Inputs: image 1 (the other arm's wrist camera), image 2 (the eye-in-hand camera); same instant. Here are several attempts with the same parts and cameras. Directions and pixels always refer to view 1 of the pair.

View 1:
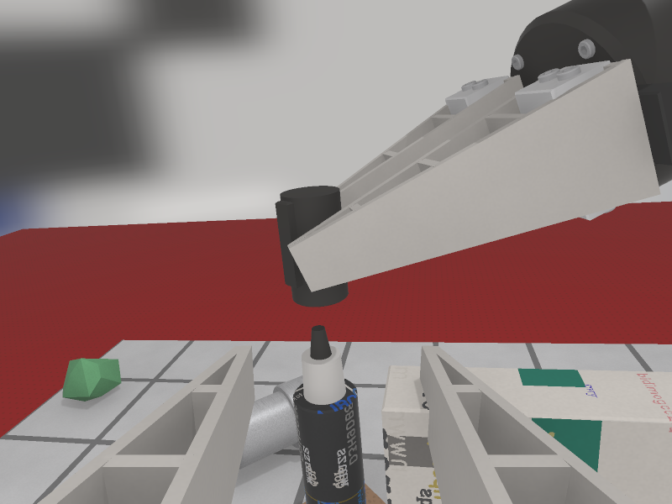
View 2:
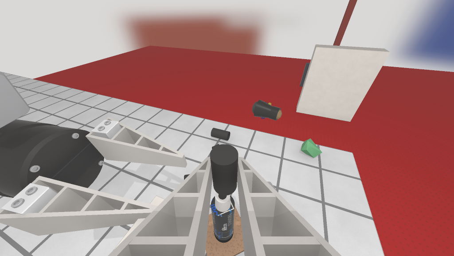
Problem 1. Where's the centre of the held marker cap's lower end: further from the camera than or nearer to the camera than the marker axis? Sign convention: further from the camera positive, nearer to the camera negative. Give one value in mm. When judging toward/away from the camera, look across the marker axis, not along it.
2.6
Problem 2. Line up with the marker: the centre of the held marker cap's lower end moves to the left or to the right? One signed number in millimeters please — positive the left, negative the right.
1.8
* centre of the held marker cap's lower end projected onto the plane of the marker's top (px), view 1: [323, 324]
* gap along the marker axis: 9.9 mm

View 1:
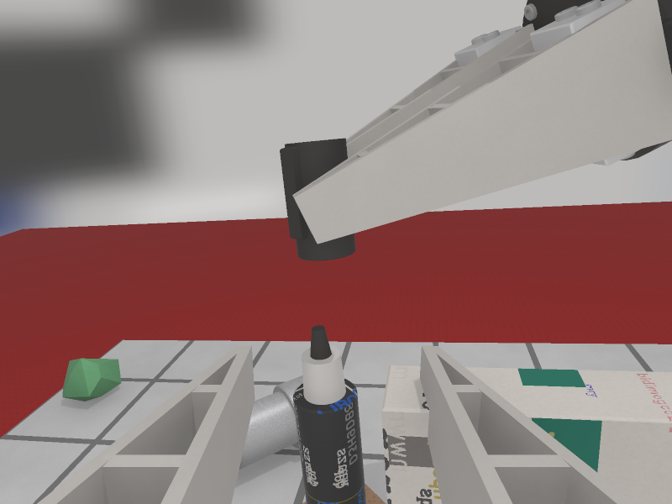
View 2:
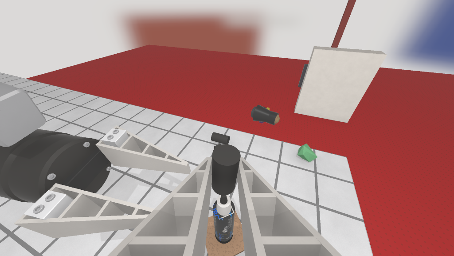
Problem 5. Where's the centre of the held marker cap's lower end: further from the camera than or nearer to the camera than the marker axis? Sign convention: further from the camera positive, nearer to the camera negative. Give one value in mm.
0.5
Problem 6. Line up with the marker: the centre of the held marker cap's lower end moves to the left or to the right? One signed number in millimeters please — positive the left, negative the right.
5.0
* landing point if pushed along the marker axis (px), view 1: [333, 325]
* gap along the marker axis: 24.3 mm
